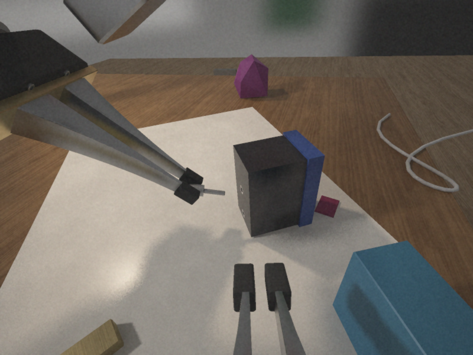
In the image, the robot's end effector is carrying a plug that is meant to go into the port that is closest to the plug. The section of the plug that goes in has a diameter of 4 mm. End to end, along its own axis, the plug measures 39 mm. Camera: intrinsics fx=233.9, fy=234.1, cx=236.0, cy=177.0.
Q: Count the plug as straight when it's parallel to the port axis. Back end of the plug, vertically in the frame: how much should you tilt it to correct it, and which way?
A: 20°, down

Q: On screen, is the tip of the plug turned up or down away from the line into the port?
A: down
